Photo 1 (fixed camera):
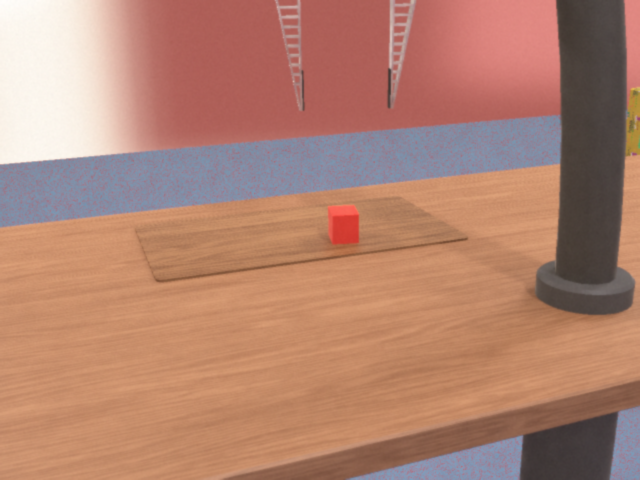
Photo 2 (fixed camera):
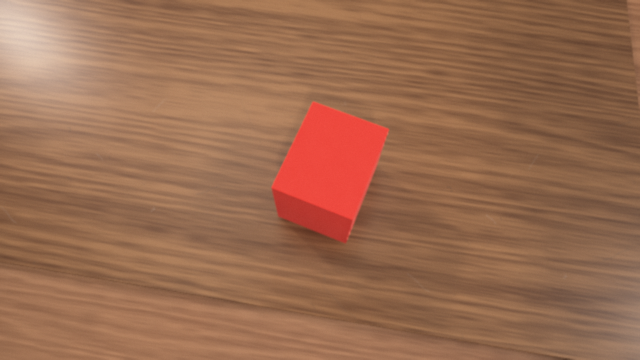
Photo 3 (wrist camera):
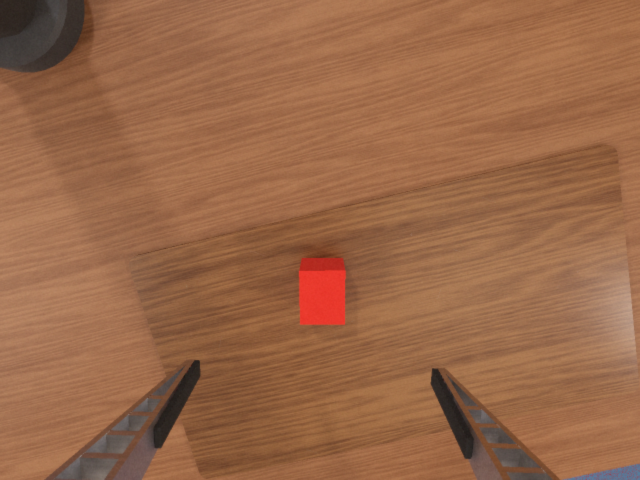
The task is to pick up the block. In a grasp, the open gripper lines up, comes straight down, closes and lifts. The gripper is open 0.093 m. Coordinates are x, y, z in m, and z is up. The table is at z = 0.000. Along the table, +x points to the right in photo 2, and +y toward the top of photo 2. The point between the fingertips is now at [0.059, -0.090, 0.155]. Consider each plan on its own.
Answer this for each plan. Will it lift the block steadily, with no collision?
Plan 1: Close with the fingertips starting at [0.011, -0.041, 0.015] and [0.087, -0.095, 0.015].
Yes
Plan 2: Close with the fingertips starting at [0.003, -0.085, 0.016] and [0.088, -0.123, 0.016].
No
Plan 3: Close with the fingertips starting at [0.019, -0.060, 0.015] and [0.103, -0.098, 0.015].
Yes
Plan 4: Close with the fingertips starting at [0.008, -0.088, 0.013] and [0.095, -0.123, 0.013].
No
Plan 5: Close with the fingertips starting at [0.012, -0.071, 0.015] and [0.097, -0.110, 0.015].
Yes
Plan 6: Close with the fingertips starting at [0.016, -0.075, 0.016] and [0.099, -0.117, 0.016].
Yes
